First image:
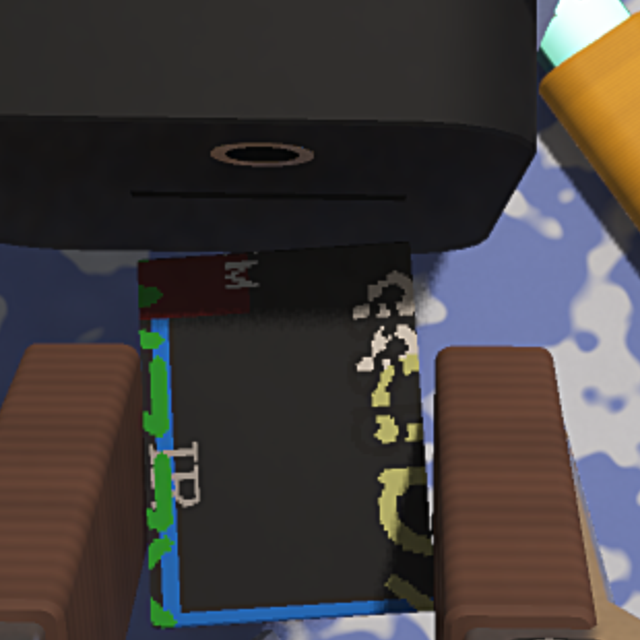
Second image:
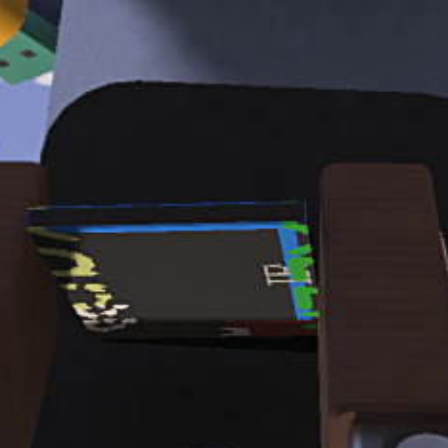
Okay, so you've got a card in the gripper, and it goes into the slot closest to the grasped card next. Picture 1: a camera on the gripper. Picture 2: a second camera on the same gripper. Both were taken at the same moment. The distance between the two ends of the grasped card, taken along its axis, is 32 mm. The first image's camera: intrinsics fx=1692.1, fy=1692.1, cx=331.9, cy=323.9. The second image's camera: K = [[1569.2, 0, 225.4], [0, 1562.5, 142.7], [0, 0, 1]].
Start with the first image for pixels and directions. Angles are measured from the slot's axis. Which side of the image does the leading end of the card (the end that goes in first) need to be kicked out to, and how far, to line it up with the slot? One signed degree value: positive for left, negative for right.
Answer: -4°
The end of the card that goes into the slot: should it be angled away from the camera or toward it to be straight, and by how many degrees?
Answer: Toward the camera, 5°
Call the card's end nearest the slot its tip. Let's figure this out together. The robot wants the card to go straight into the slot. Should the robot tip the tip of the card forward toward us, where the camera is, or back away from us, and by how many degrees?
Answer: Forward toward us, 5 degrees.
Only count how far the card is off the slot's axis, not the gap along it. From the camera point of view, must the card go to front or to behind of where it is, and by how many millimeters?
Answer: To behind, 1 mm
